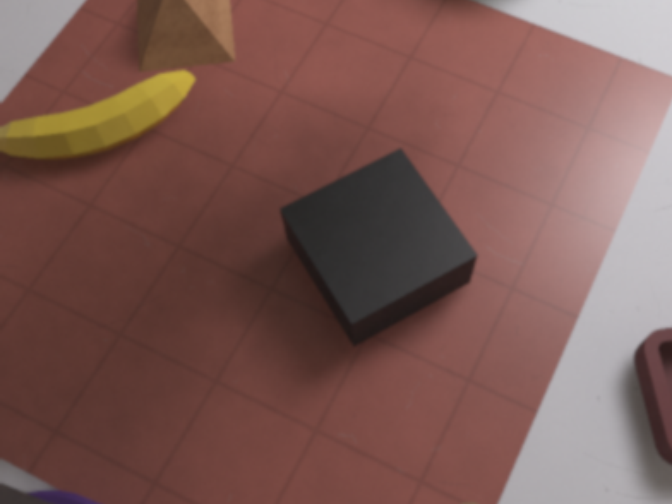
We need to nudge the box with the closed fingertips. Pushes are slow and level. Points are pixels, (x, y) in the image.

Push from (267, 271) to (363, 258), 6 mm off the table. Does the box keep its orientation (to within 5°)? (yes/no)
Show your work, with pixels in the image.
In the image, it goes mostly right.
The center of mass is at (377, 246). Projected to the push's height, it's at (377, 255).
The push's line passes through the center of mass.
Pushing right, through the center of mass, slides it with almost no turn.
Answer: yes
